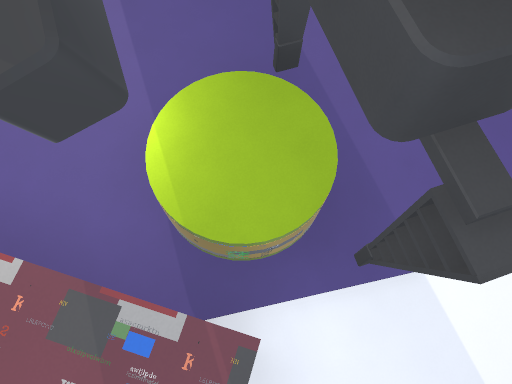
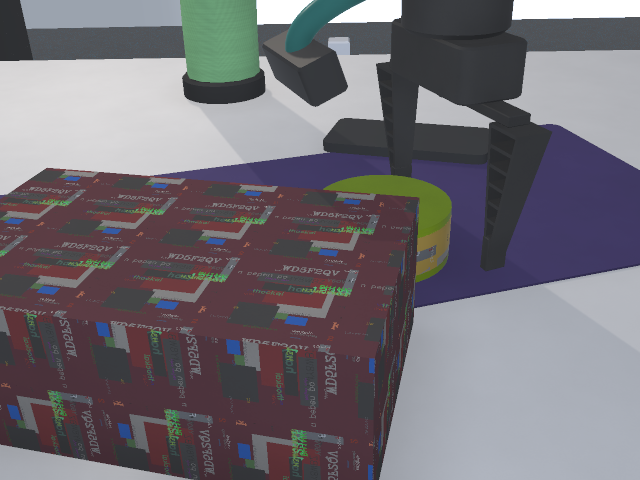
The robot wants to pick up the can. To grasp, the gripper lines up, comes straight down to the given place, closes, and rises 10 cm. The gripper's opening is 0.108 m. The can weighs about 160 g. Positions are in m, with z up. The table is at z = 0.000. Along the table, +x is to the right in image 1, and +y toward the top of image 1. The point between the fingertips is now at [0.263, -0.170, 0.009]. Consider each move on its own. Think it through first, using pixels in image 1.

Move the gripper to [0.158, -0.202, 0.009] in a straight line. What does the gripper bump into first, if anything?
Path of the gripper's tip: [323, 152] to [109, 209]
Height above the table: 0.009 m to 0.009 m
After 0.058 m, a finger hits the box at [241, 334].
Answer: The box

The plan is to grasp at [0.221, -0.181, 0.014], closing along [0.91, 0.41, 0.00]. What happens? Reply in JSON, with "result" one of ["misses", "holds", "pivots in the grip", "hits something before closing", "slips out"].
Open fingertips: [135, 210] and [336, 129]
Their height above the table: 0.014 m
Way in: clear.
The fingers overlap it by 0.021 m from their tips.
Width at the pads: 0.084 m
Once gripped, the pads press on it head-on.
Weight: about 160 g
Center of mass: [242, 166], 0.001 m horizontally from the middle of where it's gripped
The pads can hold that.
Answer: {"result": "holds"}

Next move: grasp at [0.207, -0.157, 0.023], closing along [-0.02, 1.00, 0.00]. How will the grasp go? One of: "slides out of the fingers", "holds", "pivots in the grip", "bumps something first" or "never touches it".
Open fingertips: [214, 29] and [210, 220]
Their height above the table: 0.023 m
Way in: a finger hits the can at [222, 225].
Answer: bumps something first

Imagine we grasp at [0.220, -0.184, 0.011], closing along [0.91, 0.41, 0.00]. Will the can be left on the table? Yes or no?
Open fingertips: [133, 218] and [333, 137]
Their height above the table: 0.011 m
Way in: clear.
The fingers overlap it by 0.024 m from their tips.
Width at the pads: 0.084 m
Once gripped, the pads press on it head-on.
Weight: about 160 g
Center of mass: [242, 166], 0.001 m horizontally from the middle of where it's gripped
The pads can hold that.
Answer: No
